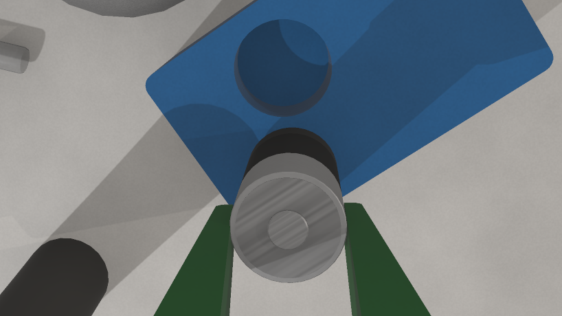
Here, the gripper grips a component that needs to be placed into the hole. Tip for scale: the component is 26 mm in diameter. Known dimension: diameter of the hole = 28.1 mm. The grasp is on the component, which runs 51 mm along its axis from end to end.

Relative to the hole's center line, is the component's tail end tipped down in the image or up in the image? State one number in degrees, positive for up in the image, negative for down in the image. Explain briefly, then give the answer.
Tip at (292, 171)
50 mm back along its center line: (287, 228)
If it were straight, that would be at (294, 235)
The difference has a component of 6.1 px up in the image
At about 4.24 px/mm, that's 6.1 / 4.24 = 1.4 mm
Its tail end leans asin(1.4 / 50) = 2° that way, so its tip points down in the image
Answer: 2

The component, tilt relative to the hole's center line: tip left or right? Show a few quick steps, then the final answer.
Tip at (292, 171)
50 mm back along its center line: (287, 228)
If it were straight, that would be at (294, 235)
The difference has a component of 7.1 px left
At about 4.53 px/mm, that's 7.1 / 4.53 = 1.6 mm
Its tail end leans asin(1.6 / 50) = 2° that way, so its tip points right
Answer: right

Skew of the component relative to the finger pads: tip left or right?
right

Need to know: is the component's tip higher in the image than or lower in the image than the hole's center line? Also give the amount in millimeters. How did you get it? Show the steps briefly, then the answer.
Tip at (292, 171), hole at (282, 68)
Gap along the axis ≈ 4.4 mm
Pushed straight in, it lands at (292, 166)
Its miss has a component of 97.7 px down in the image
Scale that way ≈ 3.36 px/mm
Offset = 97.7 / 3.36 = 29.1 mm
Answer: lower, 29.1 mm
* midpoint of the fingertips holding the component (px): (288, 216)
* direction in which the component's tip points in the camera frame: [0.07, -0.22, 0.97]
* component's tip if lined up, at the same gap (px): (282, 71)
